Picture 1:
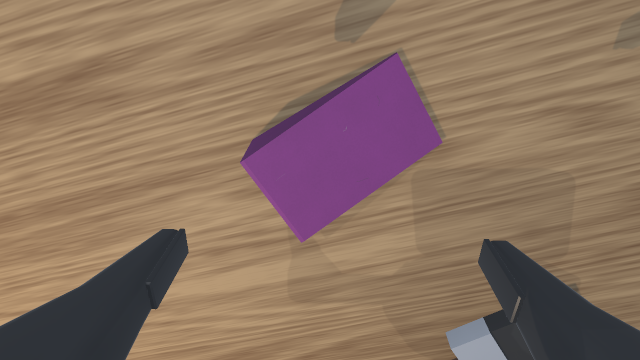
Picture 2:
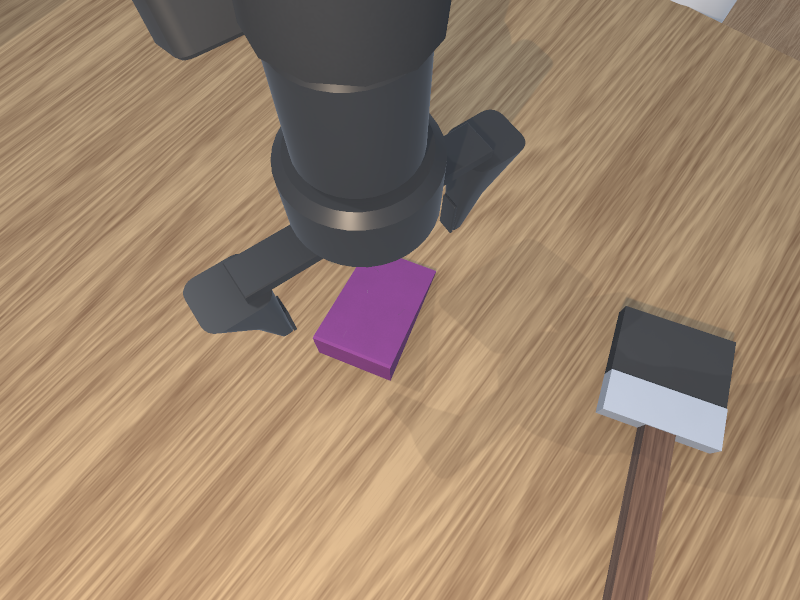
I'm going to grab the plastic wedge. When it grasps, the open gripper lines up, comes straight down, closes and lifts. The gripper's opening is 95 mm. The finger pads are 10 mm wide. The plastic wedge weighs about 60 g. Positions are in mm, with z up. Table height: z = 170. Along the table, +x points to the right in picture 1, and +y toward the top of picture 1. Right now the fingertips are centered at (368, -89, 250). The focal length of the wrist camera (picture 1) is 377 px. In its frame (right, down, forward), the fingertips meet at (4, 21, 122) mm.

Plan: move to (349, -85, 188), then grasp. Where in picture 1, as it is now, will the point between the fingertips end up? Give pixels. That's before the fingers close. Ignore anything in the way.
(290, 156)

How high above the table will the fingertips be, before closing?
18 mm

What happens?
It slips out of the fingers as they lift.
